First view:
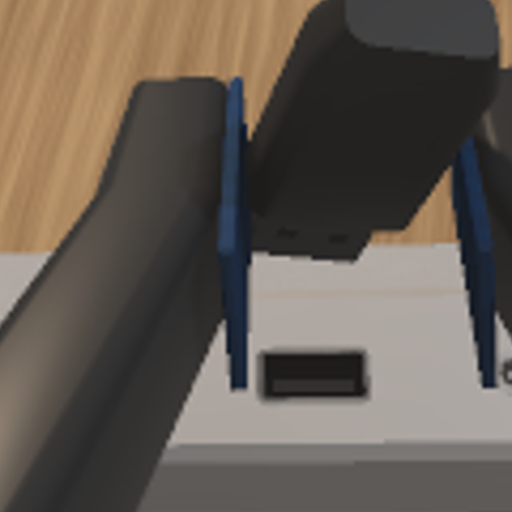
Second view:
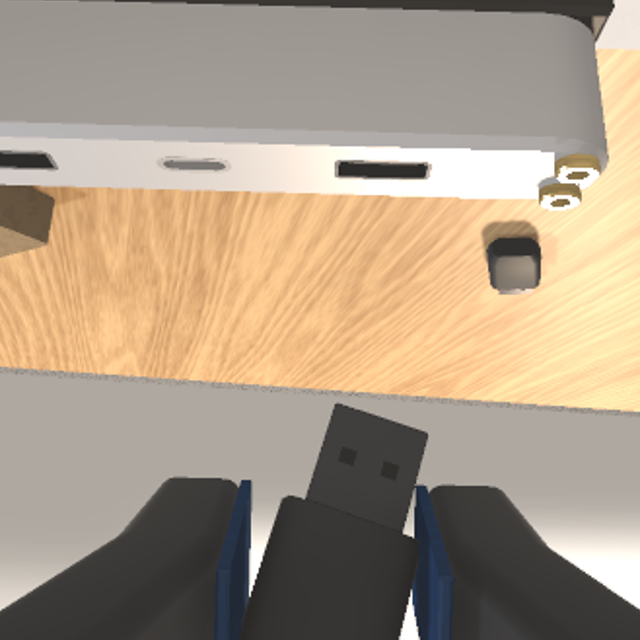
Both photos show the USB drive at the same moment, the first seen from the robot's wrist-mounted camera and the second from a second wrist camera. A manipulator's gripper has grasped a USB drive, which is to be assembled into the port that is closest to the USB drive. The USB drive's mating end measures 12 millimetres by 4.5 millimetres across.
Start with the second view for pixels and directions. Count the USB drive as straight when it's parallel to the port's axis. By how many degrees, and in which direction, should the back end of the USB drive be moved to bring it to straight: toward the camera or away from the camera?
2°, away from the camera
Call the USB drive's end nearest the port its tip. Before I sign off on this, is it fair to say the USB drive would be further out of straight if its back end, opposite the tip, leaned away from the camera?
No
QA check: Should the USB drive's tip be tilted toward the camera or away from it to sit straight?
The tip should be tilted 2° toward the camera.
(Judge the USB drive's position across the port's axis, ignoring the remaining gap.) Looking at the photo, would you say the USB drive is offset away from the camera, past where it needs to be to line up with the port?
Yes
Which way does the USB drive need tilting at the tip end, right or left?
Left
